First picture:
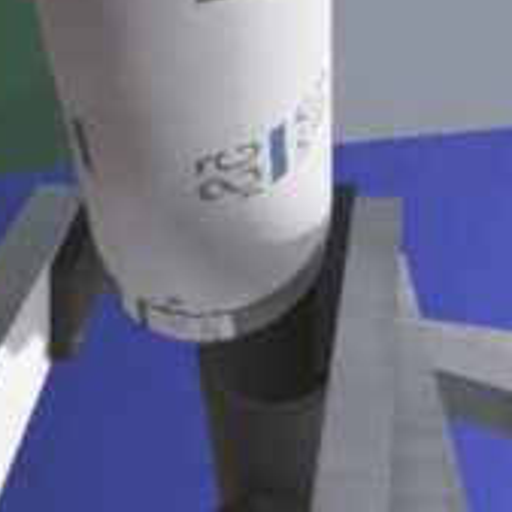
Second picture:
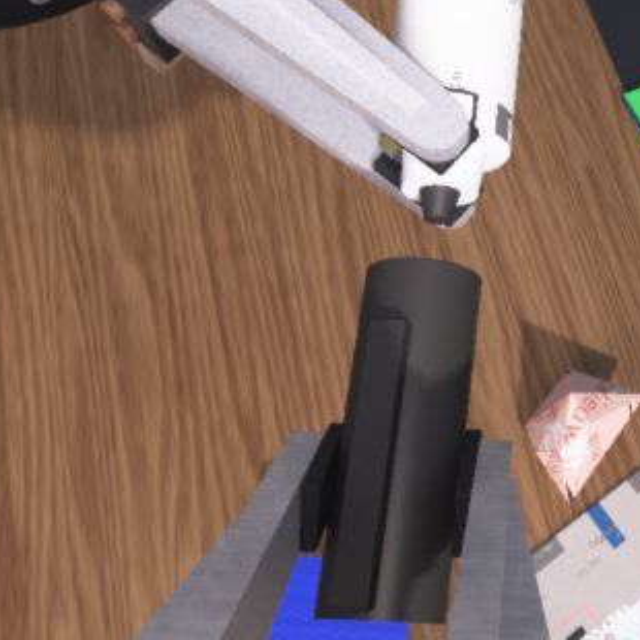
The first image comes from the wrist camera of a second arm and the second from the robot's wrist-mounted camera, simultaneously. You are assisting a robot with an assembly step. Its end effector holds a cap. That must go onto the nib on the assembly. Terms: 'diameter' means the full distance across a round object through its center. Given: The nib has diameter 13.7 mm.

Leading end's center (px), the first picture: x=278, y=333
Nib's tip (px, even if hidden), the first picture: x=223, y=285
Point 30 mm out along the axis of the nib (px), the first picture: x=236, y=396
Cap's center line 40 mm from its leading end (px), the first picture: x=286, y=466
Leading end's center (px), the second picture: x=424, y=274
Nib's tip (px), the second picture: x=436, y=220
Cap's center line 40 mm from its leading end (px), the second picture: x=388, y=557
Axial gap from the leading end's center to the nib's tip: 10.8 mm
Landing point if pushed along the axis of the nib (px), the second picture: x=432, y=208
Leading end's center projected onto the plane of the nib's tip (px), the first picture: x=276, y=290
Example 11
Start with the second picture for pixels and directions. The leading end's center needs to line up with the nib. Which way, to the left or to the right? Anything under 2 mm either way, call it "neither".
neither
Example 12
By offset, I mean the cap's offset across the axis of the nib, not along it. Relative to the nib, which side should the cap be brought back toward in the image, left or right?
Right
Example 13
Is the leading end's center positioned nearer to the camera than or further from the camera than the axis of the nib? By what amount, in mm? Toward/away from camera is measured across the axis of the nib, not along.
Nearer, 5.3 mm
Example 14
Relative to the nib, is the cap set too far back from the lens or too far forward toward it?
Too far forward toward the lens, 5.3 mm.
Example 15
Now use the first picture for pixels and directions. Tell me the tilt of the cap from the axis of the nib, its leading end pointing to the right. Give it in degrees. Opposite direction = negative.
0
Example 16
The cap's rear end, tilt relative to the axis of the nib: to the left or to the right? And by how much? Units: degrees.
0 degrees
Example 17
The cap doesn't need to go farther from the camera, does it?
Yes, it does.
